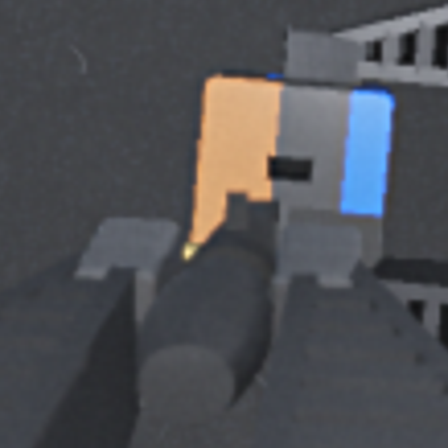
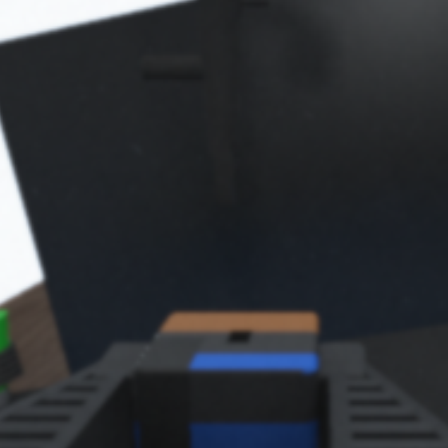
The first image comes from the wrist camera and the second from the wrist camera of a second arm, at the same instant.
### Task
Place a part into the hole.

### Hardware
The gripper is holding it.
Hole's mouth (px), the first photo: (289, 169)
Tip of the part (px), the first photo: (257, 208)
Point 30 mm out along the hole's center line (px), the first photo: (275, 200)
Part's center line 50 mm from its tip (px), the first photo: (223, 292)
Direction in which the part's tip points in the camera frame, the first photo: [0.00, -0.06, 1.00]
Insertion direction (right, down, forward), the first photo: [0.02, -0.06, 1.00]
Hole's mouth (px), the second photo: (239, 336)
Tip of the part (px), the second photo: (225, 203)
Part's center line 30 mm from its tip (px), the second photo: (220, 34)
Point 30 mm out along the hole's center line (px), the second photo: (235, 176)
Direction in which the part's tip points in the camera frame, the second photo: [0.00, 0.98, 0.22]
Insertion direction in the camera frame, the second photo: [0.00, 0.98, 0.19]
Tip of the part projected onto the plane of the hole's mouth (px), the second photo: (228, 331)
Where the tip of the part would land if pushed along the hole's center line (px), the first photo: (271, 181)
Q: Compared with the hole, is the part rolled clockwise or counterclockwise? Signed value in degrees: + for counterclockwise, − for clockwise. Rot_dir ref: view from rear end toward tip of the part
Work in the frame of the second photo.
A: 4
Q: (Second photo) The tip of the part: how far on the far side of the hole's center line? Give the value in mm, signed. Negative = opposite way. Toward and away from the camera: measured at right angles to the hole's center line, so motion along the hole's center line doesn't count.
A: 3.3
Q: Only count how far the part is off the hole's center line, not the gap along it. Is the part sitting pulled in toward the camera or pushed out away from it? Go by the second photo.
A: Pushed out away from the camera, 3.3 mm.
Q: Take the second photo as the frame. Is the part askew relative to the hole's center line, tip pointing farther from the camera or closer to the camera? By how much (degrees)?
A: Farther, 1°
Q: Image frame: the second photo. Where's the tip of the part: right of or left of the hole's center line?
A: Left
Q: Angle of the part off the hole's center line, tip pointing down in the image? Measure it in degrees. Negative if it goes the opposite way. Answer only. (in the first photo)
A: 0
